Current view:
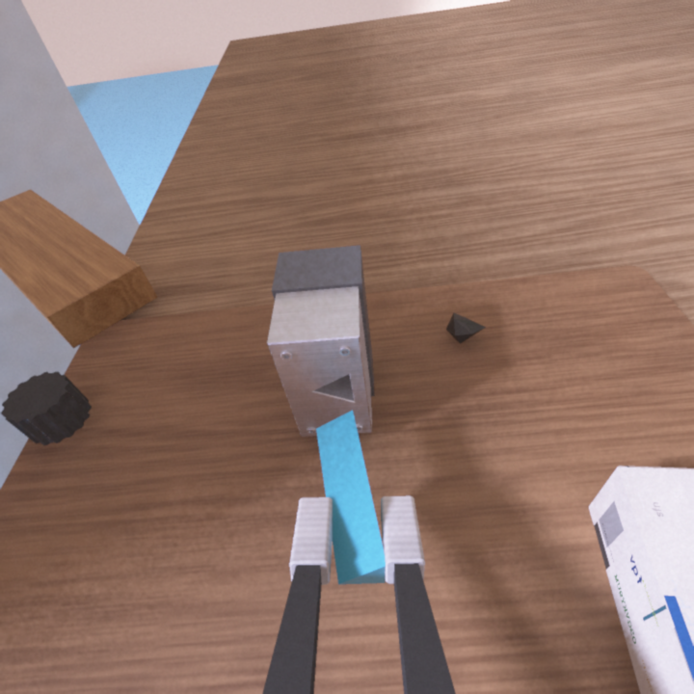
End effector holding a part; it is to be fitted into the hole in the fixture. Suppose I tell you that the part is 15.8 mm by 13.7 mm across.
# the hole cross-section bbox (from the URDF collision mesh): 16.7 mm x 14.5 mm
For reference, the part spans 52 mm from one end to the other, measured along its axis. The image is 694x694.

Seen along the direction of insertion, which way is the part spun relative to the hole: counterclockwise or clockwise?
It's spun clockwise.
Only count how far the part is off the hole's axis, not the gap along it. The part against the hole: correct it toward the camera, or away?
toward the camera
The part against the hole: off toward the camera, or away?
away
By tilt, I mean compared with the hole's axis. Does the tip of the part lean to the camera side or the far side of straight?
It leans to the far side, by 2°.
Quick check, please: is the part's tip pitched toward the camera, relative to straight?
No
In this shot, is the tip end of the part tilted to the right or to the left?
It's tilted to the left.
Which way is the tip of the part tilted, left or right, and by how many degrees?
Left, 10 degrees
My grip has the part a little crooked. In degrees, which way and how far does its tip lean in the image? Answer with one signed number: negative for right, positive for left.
10°
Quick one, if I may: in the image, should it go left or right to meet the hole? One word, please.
left
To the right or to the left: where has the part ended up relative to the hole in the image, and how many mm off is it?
To the right, 0.9 mm
